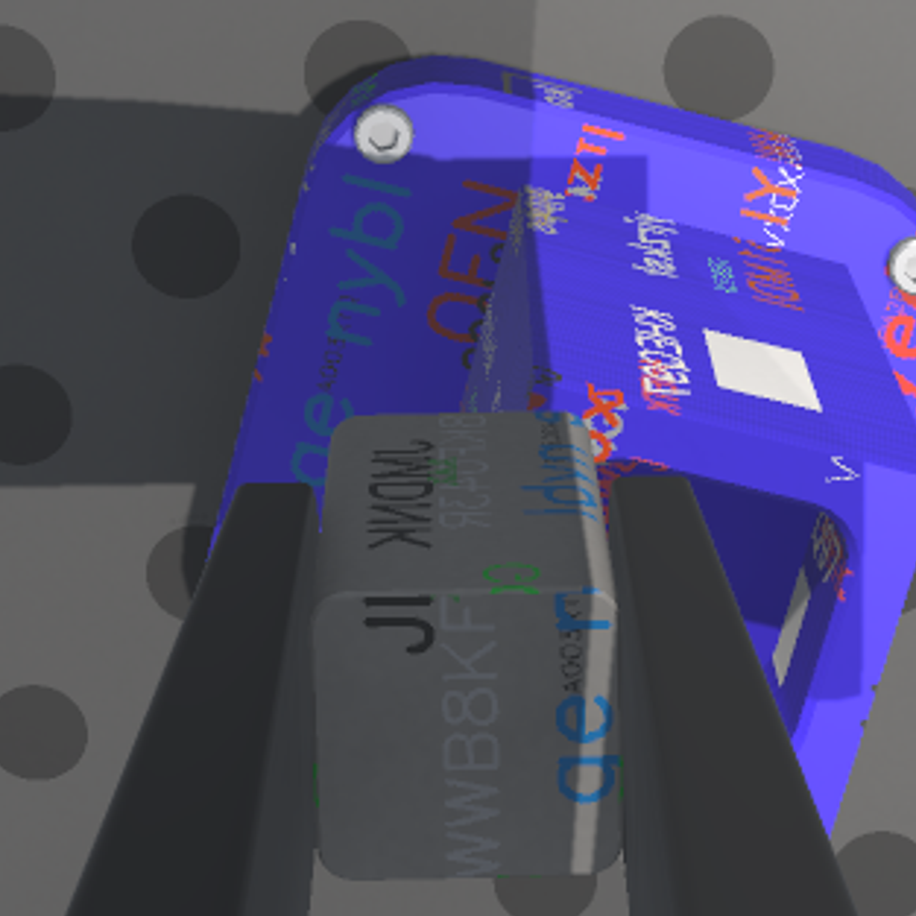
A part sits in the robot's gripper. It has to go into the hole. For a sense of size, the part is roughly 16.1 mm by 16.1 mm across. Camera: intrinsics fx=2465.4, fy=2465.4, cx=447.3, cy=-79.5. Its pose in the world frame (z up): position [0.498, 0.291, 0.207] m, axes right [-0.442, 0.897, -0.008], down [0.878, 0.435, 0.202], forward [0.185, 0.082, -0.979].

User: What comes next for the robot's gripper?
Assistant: Swing the part's rear end 2 degrees farther from the camera, pivoting on its leading end. Turn it 16 degrees clockwise, as seen from its rear end. Shift the part 1.37 cm right and 1.34 cm farther from the camera. Then push it straight in.
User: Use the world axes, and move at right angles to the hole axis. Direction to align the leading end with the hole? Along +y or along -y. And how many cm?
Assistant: 1.87 cm +y
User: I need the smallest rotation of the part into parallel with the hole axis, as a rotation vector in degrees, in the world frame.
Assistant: [0, 2, 0]
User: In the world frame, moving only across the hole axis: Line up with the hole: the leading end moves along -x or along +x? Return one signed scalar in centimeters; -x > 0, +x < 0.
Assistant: -0.42
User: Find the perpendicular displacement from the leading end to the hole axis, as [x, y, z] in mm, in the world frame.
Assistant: [4.2, 18.7, 0.0]
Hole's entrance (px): (682, 620)
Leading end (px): (462, 535)
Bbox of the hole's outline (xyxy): [505, 455, 863, 781]
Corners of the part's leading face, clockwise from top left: (328, 414), (590, 408), (593, 654), (336, 660)
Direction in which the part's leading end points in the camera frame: [-0.01, -0.16, 0.99]
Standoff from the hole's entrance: 1.21 cm
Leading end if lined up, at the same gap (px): (699, 713)
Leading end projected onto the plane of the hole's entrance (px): (462, 454)
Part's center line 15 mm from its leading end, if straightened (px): (461, 655)
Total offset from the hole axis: 1.91 cm
